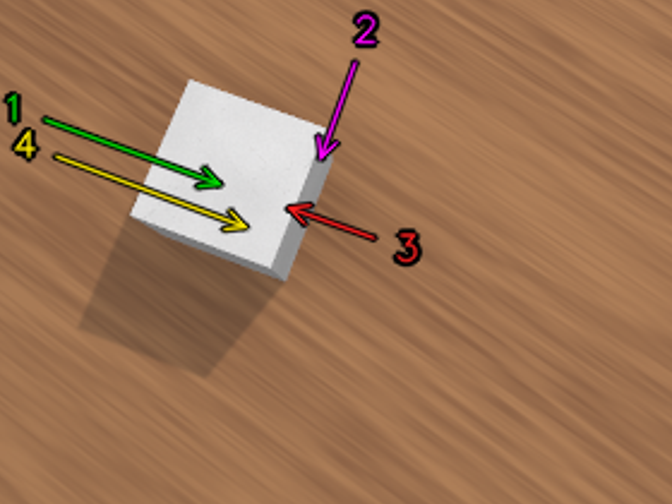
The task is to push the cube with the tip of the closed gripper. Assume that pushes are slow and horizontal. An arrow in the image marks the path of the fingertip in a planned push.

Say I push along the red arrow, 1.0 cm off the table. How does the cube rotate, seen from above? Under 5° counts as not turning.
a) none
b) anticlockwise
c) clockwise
a
